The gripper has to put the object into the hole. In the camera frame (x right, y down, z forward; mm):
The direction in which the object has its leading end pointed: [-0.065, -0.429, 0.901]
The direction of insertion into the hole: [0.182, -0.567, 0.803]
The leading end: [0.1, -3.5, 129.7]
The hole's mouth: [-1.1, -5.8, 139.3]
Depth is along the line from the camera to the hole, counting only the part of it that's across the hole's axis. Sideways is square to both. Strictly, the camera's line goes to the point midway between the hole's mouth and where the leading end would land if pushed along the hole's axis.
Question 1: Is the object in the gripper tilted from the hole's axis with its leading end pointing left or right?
Left
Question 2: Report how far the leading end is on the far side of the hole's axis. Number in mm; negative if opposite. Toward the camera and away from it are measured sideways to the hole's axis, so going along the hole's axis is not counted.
-4
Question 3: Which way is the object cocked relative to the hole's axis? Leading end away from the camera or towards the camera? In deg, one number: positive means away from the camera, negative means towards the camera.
+14
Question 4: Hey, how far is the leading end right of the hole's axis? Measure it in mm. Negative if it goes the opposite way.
+2
